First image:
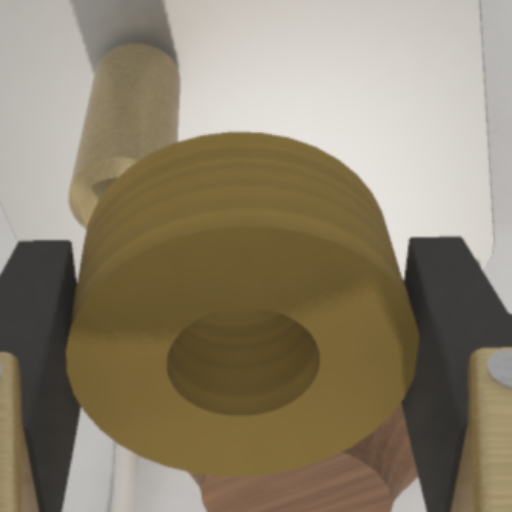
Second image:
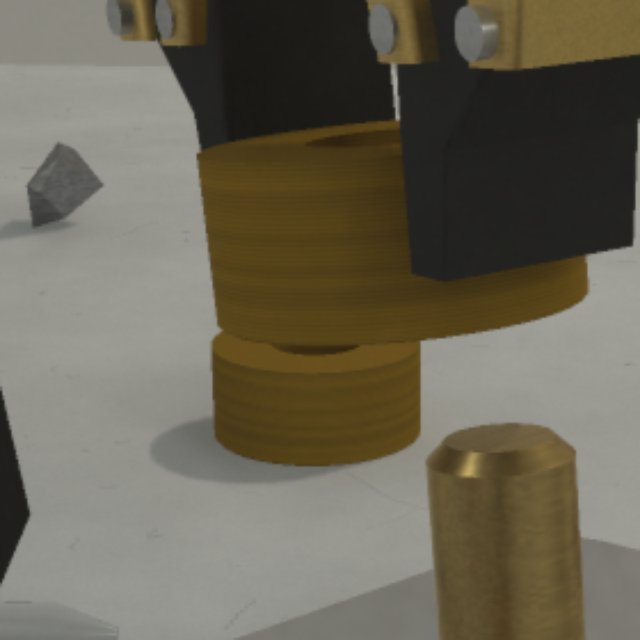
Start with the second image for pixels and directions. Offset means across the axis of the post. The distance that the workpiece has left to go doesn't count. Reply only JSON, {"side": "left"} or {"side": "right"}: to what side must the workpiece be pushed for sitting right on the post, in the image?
{"side": "right"}
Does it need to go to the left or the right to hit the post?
right
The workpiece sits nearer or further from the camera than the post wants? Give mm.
Further, 13.6 mm.
